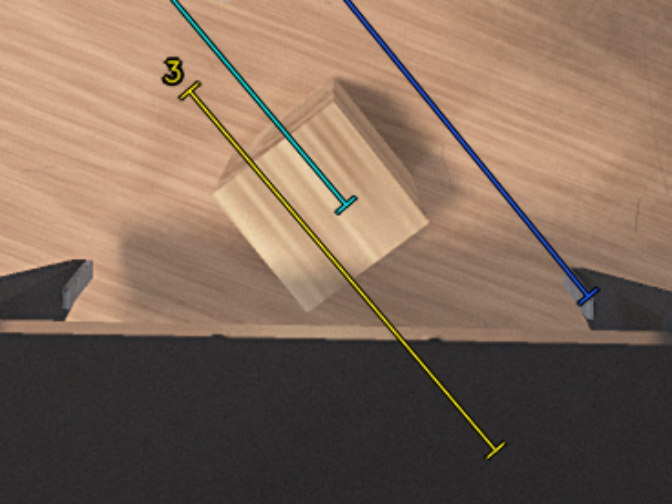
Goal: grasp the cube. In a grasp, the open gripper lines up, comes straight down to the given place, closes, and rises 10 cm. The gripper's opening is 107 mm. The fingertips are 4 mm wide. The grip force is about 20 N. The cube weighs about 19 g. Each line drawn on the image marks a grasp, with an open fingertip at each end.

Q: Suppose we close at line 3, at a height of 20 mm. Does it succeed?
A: Yes.
